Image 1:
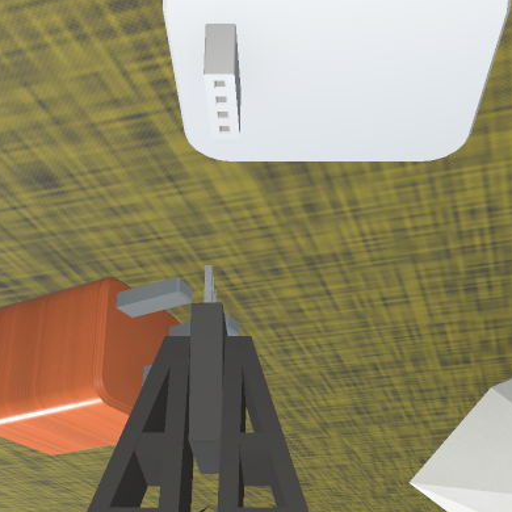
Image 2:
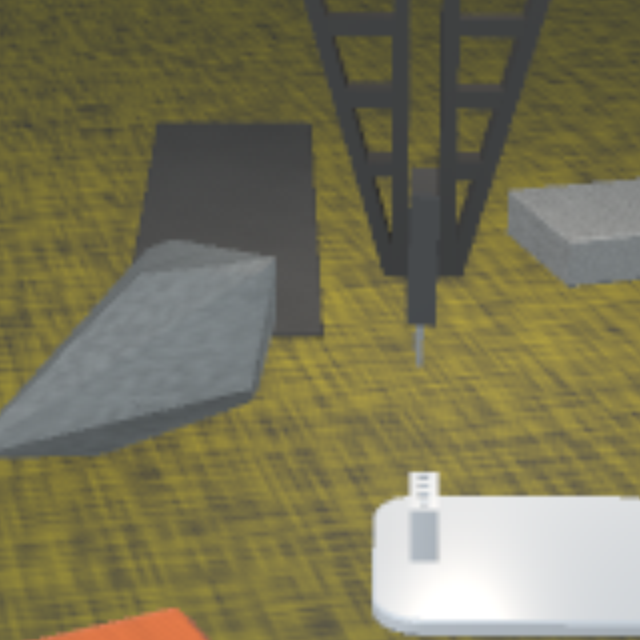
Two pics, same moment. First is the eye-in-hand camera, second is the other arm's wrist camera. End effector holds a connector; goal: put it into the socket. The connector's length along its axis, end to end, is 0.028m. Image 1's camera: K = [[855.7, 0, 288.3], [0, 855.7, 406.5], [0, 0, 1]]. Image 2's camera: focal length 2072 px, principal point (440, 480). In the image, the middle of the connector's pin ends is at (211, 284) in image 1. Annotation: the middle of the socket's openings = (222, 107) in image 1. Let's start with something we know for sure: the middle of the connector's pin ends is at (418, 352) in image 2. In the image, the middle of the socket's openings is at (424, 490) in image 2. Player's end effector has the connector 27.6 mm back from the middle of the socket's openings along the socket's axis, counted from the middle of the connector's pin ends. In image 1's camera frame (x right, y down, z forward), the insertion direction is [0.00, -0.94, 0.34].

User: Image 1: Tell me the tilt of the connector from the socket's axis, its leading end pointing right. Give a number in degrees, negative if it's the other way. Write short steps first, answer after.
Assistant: Leading end at (211, 284)
20 mm back along its center line: (210, 406)
If it were straight, that would be at (207, 407)
The difference has a component of 3.3 px right
At about 6.93 px/mm, that's 3.3 / 6.93 = 0.5 mm
Its tail end leans asin(0.5 / 20) = 1° that way, so its leading end points left
Answer: -1
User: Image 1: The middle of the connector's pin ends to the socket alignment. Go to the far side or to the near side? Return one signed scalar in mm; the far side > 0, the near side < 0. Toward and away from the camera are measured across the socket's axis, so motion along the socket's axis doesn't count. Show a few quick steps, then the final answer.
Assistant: Image 1: leading end at (211, 284), socket at (222, 107)
Image 2: leading end at (418, 352), socket at (424, 490)
Let g be the gap along the axis, d the offset away from image 1's camera, and s the offset to the right in image 1
s ≈ -0.8 mm
In image 1 it looks 25.6 mm out along the axis: 0.78 g + 0.63 d = 25.6
In image 2 it looks 21.9 mm out along the axis: 0.9 g - 0.44 d - 0.04 s = 21.9
Solving: g = 27.5 mm, d = 6.6 mm
Answer: -6.6
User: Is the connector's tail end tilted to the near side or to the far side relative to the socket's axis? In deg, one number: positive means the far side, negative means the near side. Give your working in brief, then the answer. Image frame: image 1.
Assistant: If it were straight, the connector would be seen about 62° from end-on
It's seen about 61° from end-on
Its tail end leans 62 - 61 = 1° to the near side, so its leading end points to the far side
Answer: -1
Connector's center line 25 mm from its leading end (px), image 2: (424, 200)
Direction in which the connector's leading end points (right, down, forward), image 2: [-0.04, 0.91, 0.41]
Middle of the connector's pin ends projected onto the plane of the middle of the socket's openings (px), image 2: (415, 507)
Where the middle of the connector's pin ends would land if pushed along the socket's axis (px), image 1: (216, 134)
